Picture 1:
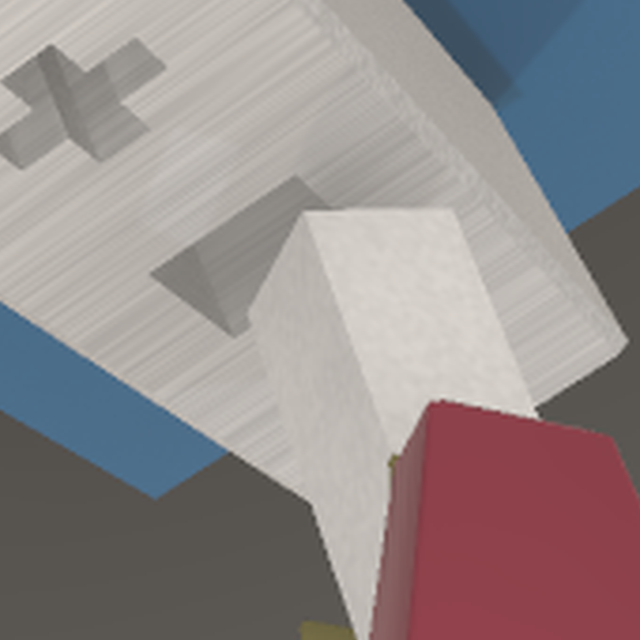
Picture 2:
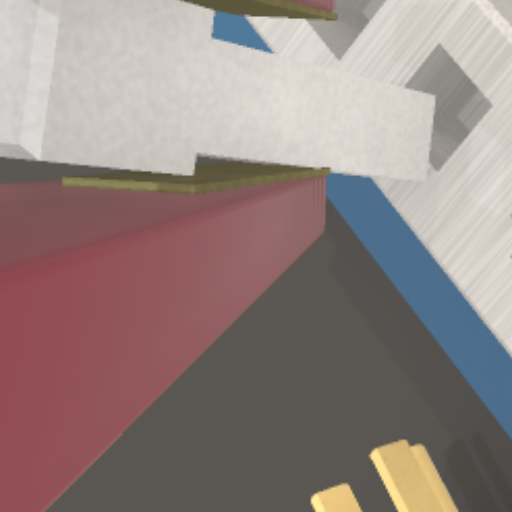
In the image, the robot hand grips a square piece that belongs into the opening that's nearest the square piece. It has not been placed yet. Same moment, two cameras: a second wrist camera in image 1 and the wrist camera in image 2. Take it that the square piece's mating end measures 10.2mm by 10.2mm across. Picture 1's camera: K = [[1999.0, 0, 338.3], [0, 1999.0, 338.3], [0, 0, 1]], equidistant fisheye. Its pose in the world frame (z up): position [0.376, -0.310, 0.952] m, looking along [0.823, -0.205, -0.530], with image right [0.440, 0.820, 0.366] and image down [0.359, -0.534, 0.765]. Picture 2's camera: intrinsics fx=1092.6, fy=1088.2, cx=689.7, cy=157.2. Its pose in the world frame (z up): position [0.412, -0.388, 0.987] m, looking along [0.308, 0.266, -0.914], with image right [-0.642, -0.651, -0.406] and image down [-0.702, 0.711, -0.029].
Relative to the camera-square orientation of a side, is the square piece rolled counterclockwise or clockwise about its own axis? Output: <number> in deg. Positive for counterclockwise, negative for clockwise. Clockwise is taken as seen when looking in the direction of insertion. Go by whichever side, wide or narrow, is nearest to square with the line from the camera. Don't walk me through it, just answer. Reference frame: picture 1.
-33
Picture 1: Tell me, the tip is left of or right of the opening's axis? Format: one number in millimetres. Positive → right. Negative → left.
4.8
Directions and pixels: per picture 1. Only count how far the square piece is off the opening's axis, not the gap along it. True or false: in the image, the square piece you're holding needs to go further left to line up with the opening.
True
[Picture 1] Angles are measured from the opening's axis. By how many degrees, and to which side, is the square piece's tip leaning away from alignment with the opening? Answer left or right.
5 degrees, right
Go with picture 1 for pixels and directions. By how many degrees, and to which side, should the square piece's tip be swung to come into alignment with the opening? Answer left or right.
5 degrees, left
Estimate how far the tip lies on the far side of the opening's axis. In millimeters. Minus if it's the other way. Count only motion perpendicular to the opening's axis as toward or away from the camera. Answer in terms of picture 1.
-1.4
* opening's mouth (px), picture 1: [263, 260]
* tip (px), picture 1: [348, 261]
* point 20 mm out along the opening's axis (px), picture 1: [382, 516]
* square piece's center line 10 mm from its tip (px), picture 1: [398, 395]
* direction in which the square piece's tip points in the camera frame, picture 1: [-0.29, -0.81, 0.51]
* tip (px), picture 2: [394, 136]
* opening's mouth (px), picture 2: [438, 107]
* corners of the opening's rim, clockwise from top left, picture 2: [439, 42], [493, 105], [437, 172], [385, 108]
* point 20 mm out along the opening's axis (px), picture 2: [320, 93]
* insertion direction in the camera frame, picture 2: [0.41, 0.03, 0.91]
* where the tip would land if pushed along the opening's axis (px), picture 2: [415, 137]
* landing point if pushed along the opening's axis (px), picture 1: [326, 216]
